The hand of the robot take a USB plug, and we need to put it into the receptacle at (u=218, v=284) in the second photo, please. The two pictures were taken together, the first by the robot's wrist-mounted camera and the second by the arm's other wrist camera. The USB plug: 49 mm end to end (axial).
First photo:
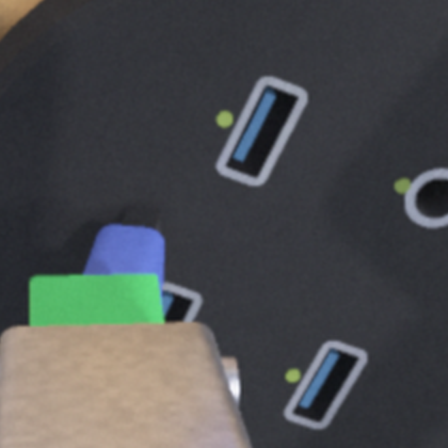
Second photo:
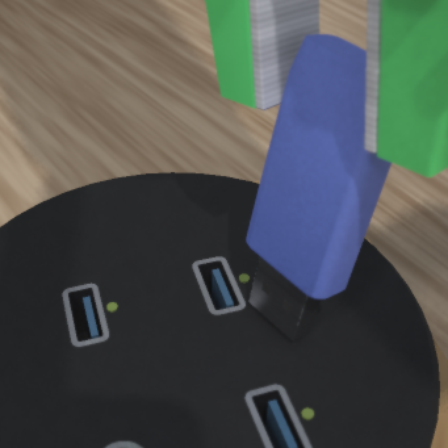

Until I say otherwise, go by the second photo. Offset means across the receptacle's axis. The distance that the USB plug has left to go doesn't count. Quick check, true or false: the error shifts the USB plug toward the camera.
True
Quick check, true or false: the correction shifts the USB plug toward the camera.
False
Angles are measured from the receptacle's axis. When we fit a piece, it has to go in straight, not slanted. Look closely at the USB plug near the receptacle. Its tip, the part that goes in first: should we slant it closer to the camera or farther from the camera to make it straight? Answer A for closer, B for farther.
B
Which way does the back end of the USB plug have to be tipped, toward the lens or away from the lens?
Toward the lens
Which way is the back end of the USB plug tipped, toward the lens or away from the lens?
Away from the lens
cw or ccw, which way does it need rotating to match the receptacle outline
cw
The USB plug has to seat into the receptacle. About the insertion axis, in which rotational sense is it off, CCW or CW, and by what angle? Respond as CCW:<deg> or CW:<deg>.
CCW:21.6
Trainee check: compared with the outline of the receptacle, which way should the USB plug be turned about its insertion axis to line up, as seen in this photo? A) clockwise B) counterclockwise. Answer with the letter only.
A
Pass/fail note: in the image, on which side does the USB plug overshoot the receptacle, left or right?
Right
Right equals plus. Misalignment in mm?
11.5 mm
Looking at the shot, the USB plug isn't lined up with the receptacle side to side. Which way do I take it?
Left
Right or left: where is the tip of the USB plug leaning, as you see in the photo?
left
